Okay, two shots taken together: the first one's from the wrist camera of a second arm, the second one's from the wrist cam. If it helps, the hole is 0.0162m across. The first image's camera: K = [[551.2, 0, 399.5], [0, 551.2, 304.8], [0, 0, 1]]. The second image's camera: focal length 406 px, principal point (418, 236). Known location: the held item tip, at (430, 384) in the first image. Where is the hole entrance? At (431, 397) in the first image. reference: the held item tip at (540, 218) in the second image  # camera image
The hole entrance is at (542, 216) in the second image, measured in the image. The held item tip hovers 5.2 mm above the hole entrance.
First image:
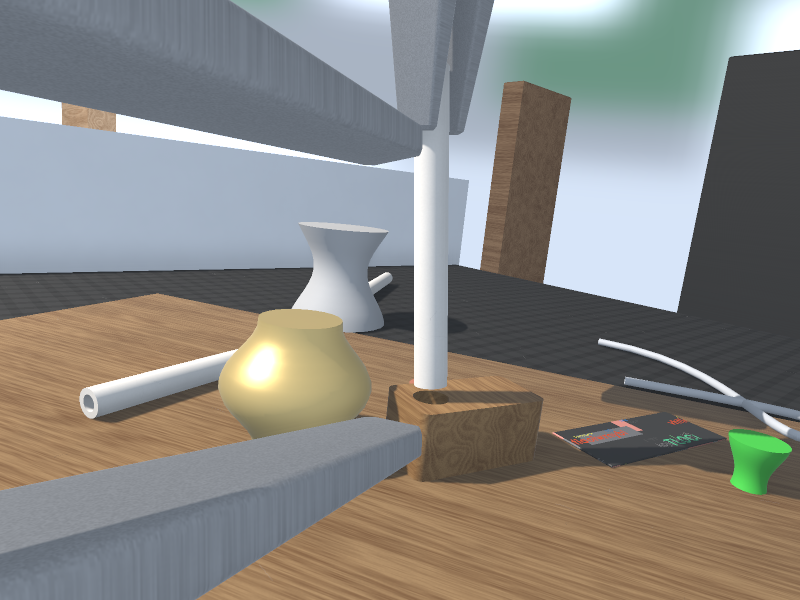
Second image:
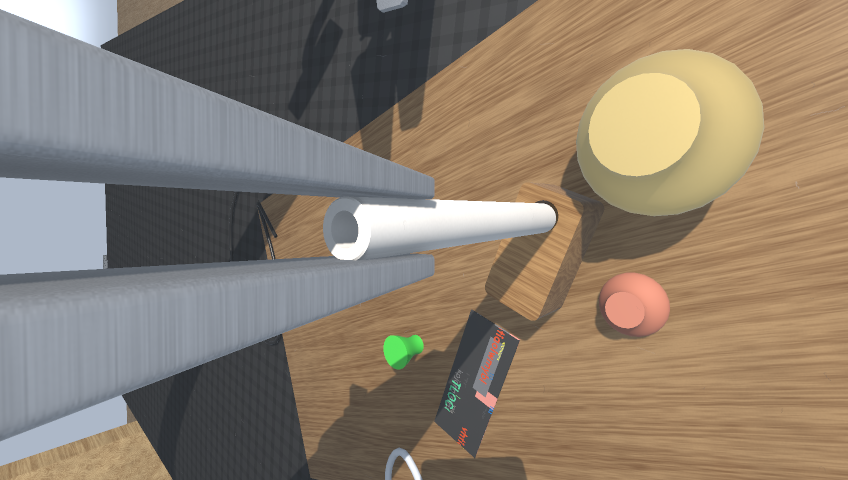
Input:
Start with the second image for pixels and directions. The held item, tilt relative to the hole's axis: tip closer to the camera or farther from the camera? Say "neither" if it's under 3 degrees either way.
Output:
Farther
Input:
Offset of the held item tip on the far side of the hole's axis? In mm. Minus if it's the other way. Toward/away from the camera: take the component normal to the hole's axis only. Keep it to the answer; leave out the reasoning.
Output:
-1.5
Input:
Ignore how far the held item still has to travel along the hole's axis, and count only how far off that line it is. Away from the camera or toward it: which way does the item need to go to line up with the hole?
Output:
away
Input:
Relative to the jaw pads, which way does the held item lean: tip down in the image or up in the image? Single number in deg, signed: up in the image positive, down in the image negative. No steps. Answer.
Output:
2.1
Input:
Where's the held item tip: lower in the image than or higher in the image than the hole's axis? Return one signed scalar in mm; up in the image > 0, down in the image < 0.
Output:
-0.8
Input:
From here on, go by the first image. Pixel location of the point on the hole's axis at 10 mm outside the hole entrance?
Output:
(433, 375)
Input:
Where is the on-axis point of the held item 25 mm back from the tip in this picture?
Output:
(430, 328)
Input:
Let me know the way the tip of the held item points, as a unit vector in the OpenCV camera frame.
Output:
[0.00, 0.99, 0.13]
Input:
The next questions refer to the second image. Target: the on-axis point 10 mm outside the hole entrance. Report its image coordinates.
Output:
(533, 216)
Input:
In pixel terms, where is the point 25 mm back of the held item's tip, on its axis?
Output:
(522, 219)
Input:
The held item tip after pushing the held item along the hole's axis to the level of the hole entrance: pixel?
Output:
(545, 217)
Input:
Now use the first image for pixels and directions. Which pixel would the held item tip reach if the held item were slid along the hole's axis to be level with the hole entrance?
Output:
(429, 395)
